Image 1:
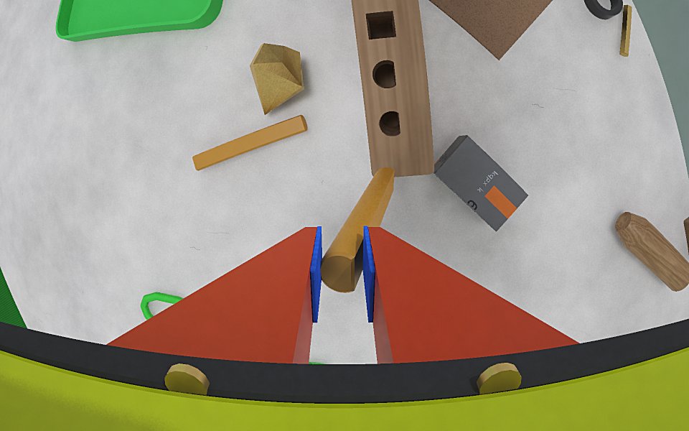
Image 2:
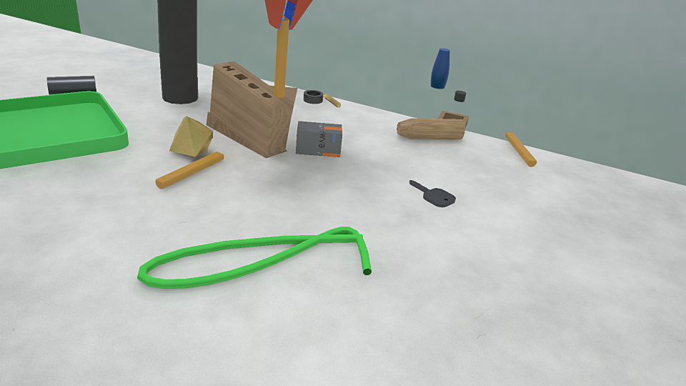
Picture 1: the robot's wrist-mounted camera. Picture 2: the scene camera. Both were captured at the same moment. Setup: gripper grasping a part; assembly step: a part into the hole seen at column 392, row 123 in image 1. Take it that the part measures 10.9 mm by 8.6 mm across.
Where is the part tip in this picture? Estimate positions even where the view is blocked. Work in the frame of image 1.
(386, 179)
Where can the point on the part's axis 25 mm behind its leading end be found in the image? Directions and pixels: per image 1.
(378, 197)
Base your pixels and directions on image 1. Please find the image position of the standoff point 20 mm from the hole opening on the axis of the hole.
(392, 129)
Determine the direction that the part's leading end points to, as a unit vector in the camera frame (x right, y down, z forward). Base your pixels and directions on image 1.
[0.23, -0.35, 0.91]
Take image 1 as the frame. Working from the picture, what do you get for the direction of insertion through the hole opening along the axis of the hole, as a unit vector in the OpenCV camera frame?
[0.11, -0.35, 0.93]
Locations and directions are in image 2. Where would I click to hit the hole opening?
(267, 95)
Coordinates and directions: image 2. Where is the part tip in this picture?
(279, 95)
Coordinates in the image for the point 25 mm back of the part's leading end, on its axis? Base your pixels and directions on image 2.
(280, 73)
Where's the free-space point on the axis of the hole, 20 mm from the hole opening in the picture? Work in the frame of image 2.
(269, 77)
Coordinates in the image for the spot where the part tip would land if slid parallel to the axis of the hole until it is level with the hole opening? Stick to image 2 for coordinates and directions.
(277, 105)
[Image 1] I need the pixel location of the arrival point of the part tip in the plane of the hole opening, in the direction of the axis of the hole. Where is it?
(387, 172)
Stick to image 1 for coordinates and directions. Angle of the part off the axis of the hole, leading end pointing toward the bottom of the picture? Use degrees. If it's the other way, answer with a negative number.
-1
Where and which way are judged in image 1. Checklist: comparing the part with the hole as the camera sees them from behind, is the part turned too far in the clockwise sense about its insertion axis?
Yes
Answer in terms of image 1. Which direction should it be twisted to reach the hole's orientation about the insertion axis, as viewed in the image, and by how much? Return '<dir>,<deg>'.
counterclockwise,7
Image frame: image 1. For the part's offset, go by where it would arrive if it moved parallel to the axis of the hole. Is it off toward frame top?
No
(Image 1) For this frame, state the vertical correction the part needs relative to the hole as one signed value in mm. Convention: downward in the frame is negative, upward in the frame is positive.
+22.6 mm
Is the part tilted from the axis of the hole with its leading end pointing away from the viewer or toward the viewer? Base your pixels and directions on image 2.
away
